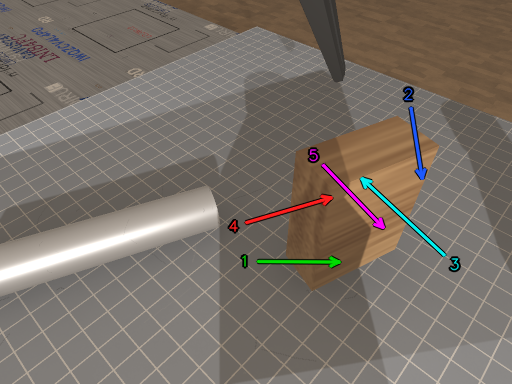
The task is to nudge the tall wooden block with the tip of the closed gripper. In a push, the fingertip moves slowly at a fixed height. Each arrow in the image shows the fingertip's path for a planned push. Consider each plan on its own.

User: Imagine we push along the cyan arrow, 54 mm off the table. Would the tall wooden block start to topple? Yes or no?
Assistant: Yes

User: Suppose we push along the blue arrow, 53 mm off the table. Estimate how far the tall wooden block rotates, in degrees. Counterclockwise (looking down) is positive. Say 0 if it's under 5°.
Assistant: -27

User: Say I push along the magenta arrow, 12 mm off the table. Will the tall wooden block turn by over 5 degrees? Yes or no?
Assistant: Yes
